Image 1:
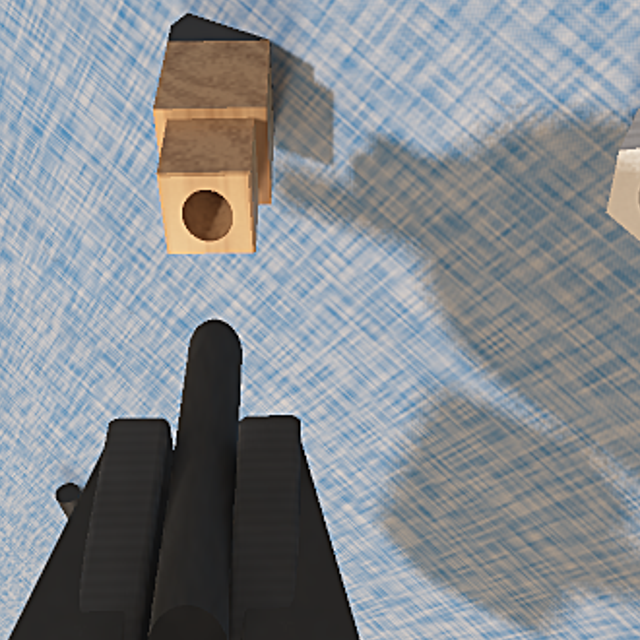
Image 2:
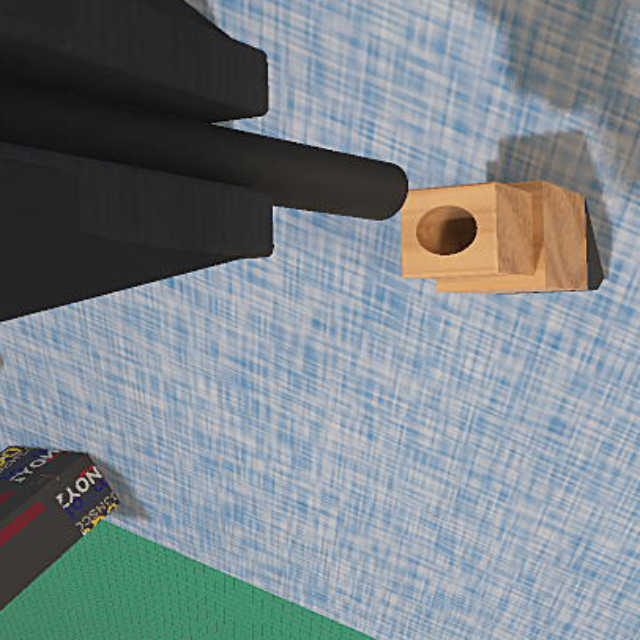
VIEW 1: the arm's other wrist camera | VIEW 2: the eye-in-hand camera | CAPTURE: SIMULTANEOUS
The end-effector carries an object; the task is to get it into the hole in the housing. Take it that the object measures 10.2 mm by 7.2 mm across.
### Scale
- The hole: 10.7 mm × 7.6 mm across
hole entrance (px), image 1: (207,216)
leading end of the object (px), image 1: (215,353)
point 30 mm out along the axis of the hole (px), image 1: (186,394)
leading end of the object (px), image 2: (382,191)
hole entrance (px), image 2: (446,230)
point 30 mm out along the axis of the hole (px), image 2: (300,204)
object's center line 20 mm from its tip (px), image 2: (212,161)
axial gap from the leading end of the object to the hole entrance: 21 mm
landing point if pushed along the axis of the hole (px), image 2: (470,212)
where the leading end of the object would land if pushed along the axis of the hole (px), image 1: (226,236)
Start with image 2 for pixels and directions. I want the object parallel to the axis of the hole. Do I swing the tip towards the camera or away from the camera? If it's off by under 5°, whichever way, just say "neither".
away
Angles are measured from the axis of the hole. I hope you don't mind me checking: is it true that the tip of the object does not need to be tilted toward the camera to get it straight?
Yes
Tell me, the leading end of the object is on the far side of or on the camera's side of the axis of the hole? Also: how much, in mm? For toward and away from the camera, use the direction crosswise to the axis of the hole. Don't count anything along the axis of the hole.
4 mm to the camera's side
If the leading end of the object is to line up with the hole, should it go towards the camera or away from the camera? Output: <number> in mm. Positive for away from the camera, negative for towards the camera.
4
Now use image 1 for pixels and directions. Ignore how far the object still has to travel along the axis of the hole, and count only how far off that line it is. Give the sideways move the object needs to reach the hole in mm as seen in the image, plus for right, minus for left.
-3 mm
